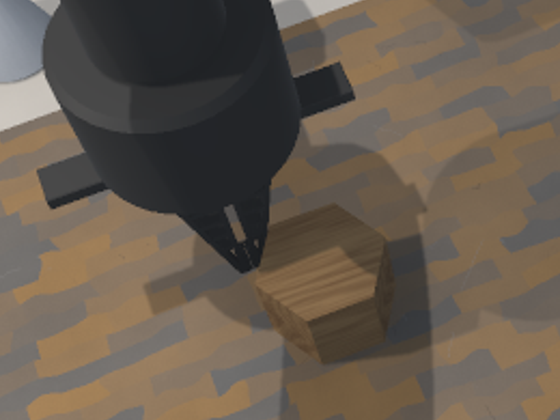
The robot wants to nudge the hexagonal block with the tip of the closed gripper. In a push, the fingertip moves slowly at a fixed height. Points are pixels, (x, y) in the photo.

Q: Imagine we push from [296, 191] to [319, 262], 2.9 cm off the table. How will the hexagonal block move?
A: It slides along with almost no turn.
